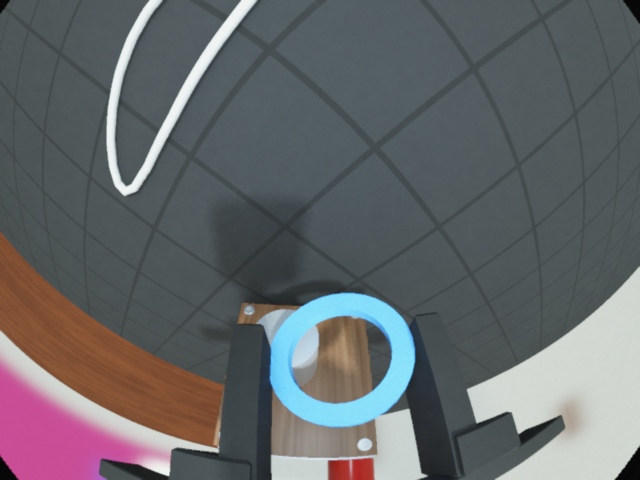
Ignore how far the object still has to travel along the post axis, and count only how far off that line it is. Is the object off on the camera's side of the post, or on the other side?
the camera's side
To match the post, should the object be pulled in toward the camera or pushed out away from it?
Pushed out
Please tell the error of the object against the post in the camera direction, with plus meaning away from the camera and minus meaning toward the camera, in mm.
-12.3 mm
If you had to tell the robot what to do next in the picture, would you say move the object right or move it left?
I'd say move it left.
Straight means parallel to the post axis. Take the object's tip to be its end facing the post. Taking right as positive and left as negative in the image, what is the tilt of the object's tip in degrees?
14.2°
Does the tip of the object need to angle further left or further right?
Further left
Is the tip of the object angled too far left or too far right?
Too far right
